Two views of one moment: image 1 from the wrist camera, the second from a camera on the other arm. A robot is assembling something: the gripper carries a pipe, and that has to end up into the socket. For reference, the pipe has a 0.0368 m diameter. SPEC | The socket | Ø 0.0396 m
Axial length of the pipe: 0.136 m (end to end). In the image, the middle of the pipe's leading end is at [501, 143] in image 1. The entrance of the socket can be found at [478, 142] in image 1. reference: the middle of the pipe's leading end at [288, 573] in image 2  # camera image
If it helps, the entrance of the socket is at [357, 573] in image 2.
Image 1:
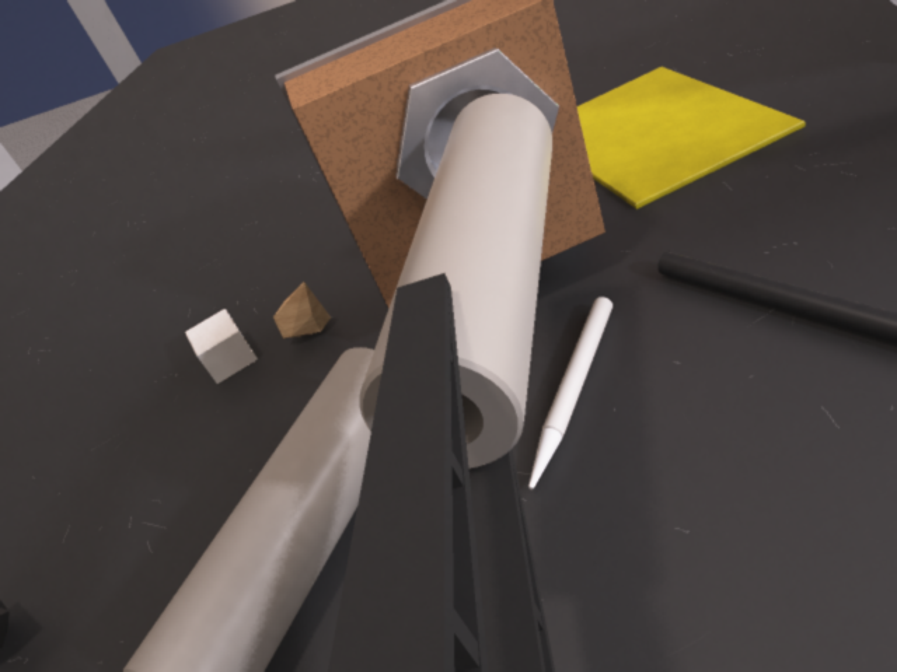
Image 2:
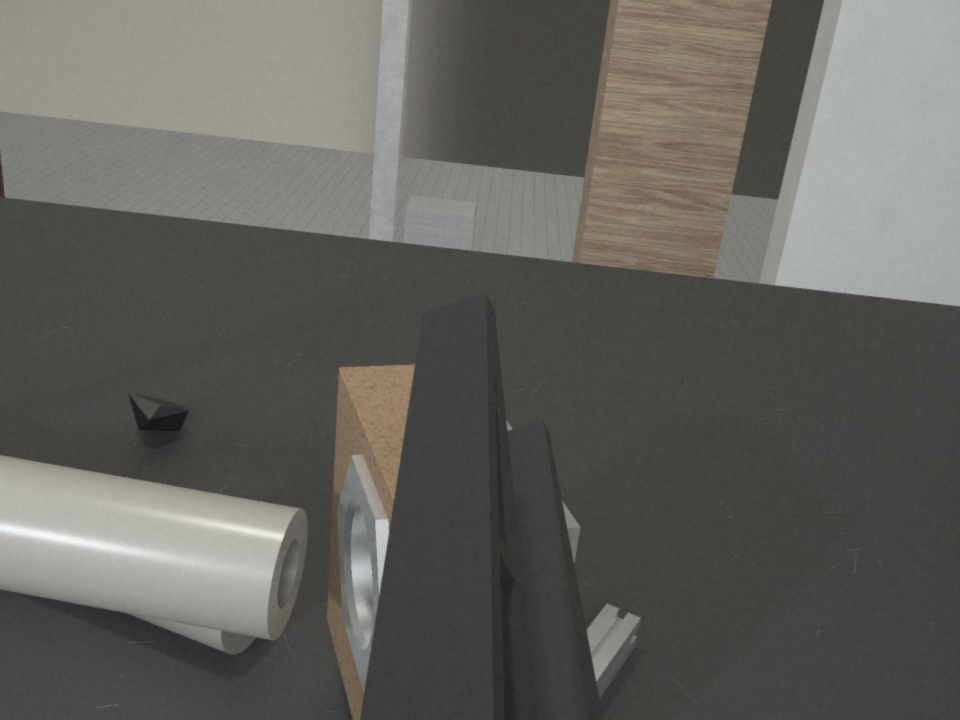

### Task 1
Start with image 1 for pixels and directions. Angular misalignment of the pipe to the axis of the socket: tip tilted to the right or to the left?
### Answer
right

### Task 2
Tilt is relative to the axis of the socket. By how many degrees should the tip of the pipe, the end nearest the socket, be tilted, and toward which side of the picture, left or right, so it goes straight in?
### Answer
23.9° to the left

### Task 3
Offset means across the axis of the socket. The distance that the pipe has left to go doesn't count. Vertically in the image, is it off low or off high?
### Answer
High

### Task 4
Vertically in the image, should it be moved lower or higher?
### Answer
Lower

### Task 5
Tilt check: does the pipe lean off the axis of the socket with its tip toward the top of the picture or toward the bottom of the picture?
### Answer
up

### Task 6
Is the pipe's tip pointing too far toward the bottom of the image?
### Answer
No
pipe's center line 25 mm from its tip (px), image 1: [493, 176]
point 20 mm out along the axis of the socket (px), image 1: [494, 160]
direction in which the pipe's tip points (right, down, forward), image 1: [0.15, -0.65, 0.75]
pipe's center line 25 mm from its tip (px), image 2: [203, 558]
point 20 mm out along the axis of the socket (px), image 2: [288, 580]
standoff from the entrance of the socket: 20.7 mm
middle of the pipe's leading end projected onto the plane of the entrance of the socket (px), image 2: [360, 566]
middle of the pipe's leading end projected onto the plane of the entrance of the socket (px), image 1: [483, 125]

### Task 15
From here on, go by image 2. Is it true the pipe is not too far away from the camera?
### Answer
Yes

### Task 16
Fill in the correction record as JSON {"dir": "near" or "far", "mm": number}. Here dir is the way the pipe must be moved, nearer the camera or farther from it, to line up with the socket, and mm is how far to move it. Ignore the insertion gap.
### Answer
{"dir": "far", "mm": 6.4}

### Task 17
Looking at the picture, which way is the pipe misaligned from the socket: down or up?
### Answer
Up
